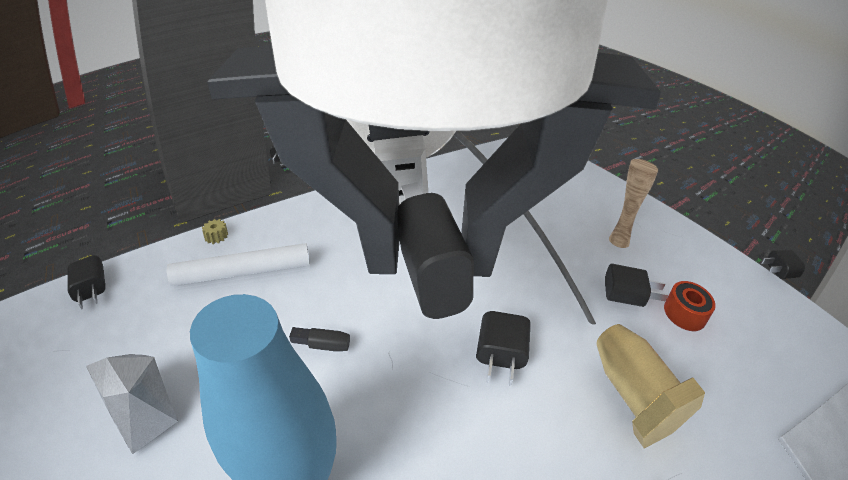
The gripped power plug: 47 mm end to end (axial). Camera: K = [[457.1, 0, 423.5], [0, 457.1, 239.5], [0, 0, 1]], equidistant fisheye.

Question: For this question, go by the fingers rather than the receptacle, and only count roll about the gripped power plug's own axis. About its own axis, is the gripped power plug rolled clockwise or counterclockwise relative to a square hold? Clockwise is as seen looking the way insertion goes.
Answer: Counterclockwise
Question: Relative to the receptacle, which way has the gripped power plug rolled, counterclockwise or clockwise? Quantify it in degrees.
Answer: Counterclockwise, 1 degree
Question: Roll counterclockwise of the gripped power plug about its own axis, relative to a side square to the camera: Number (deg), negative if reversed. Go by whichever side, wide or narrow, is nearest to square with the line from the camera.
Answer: -11
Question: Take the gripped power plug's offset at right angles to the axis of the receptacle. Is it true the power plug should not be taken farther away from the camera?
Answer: Yes
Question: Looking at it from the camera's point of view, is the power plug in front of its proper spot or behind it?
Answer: behind
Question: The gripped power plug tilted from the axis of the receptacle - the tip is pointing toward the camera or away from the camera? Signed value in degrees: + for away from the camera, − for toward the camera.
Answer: 0
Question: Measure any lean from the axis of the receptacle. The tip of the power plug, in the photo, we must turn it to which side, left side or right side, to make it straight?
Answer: right
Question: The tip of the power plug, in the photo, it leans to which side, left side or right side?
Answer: left
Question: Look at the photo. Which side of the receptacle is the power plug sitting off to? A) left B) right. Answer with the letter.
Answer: B
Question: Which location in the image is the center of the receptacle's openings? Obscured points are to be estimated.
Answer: (406, 179)
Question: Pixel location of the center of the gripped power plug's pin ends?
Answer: (410, 198)
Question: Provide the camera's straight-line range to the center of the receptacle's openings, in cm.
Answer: 18.1 cm
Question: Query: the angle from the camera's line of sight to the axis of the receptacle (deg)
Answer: 37 degrees
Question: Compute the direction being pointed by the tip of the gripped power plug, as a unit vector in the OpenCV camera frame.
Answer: [-0.26, -0.67, 0.70]
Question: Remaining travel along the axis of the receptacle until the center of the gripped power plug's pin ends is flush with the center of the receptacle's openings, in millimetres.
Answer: 10.0 mm
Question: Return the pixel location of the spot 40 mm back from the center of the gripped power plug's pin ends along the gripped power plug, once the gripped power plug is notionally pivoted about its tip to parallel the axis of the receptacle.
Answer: (420, 277)
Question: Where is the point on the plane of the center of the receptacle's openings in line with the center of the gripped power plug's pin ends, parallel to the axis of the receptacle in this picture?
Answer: (408, 182)
